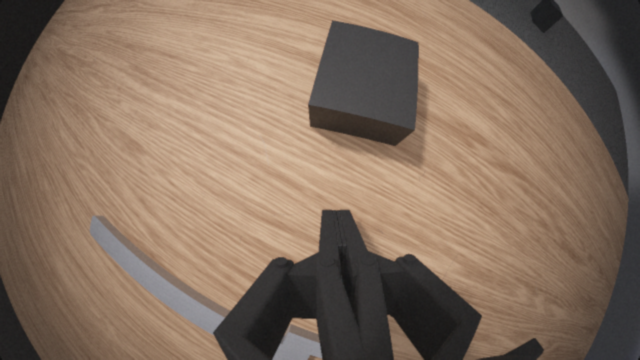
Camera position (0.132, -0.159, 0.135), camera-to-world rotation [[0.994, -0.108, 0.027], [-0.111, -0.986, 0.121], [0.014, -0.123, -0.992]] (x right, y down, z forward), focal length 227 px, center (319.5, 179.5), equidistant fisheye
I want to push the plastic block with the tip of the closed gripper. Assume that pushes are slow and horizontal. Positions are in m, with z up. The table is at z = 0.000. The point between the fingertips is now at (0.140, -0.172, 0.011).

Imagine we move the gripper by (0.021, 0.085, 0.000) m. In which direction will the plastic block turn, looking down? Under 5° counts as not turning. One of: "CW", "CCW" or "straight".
CW
